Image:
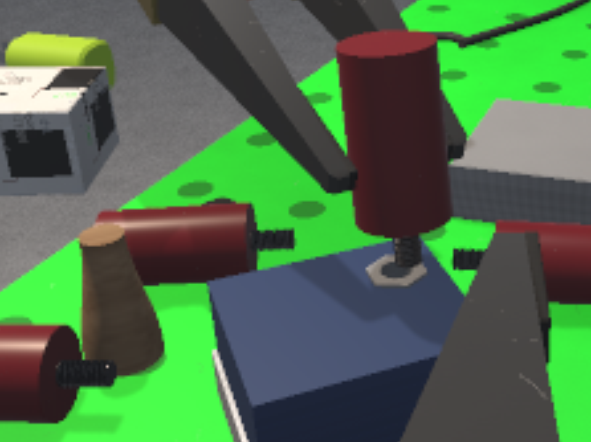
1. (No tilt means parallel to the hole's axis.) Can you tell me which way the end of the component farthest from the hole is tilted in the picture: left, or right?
Left
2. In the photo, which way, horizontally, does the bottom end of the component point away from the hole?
Right
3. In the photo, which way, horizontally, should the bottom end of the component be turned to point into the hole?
Left
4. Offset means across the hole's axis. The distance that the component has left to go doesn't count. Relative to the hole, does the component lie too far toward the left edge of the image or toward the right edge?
It lies too far toward the right edge.
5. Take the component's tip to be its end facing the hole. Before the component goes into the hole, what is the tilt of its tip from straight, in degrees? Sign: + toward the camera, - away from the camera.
+5°
